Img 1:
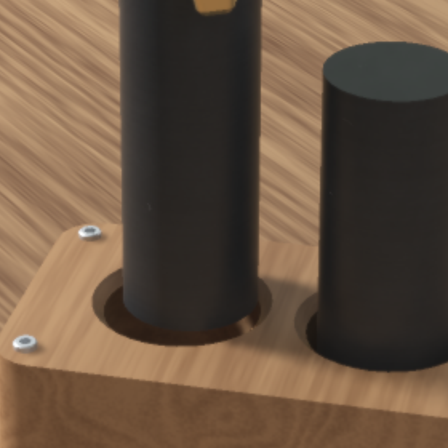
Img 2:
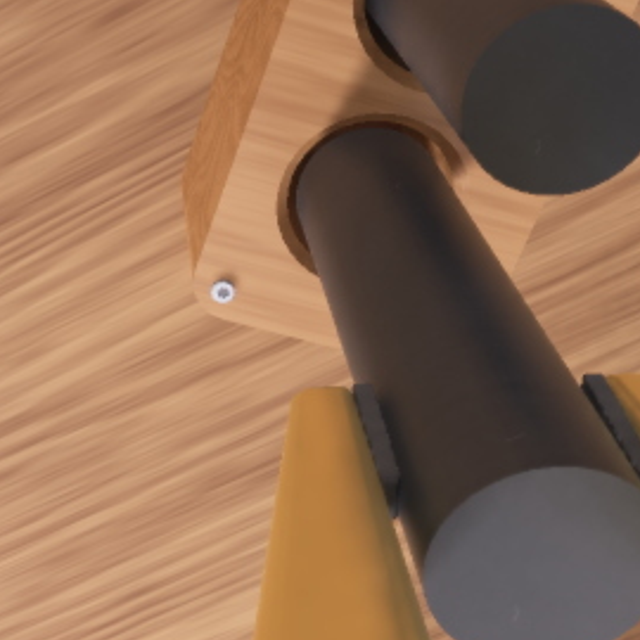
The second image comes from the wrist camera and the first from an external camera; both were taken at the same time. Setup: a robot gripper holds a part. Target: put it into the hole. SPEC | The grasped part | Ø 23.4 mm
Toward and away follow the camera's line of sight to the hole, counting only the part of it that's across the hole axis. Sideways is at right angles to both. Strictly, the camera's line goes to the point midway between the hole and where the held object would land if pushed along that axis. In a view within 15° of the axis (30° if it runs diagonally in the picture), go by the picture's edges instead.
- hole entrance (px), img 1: (182,299)
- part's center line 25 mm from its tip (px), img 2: (403,267)
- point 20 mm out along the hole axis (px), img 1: (181,196)
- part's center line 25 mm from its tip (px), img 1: (190,166)
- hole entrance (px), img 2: (372,203)

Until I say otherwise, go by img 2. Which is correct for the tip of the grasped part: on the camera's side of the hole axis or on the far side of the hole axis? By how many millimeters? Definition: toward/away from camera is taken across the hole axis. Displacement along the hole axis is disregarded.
1.7 mm to the camera's side

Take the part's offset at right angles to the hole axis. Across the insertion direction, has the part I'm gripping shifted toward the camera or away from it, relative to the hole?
It has shifted toward the camera.
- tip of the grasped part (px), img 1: (190,296)
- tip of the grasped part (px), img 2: (368,195)
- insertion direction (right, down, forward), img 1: [0.00, 0.91, 0.41]
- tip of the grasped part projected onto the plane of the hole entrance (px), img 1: (190,297)
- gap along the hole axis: 0.2 mm
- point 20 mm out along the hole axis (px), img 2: (399,260)
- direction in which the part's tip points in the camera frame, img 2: [0.00, -0.38, 0.92]
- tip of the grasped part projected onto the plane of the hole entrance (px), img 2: (368,195)

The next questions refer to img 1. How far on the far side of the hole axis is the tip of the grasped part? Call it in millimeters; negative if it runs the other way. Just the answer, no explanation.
0.8

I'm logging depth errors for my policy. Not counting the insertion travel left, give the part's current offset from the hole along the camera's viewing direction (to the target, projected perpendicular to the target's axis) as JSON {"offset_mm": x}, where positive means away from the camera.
{"offset_mm": 0.8}
